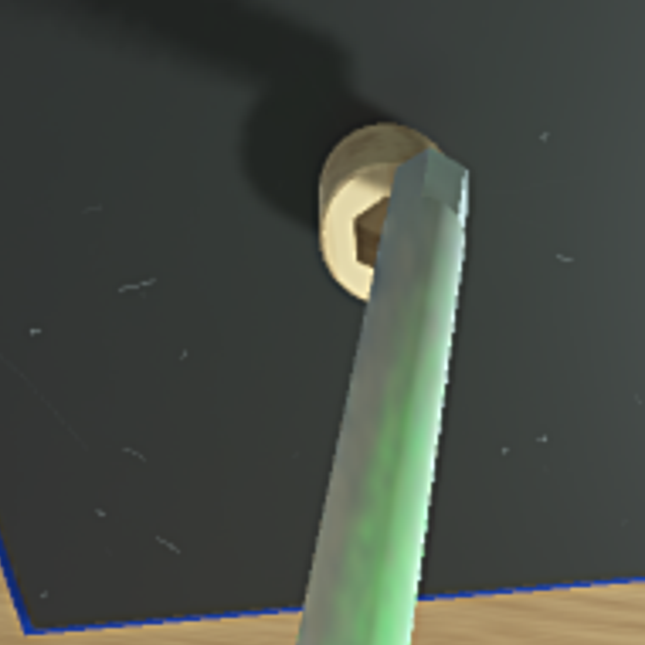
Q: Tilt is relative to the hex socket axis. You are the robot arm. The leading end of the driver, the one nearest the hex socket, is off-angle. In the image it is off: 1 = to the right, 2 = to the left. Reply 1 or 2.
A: 1
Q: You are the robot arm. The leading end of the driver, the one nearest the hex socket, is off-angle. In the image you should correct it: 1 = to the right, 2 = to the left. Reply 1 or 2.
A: 2
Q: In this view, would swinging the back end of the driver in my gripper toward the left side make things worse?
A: Yes
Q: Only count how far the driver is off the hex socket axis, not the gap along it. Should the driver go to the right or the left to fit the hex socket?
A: It should go to the left.
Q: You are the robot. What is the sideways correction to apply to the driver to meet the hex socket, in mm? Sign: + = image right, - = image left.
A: -4.6 mm
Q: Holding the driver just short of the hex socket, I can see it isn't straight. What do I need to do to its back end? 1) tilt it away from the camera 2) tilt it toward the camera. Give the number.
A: 2
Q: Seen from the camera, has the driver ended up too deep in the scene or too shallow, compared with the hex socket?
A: Too shallow
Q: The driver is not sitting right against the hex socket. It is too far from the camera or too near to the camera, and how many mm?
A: Too near to the camera, by 5.7 mm.
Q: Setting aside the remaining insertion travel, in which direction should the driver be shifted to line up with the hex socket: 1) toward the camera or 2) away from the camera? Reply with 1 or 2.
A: 2
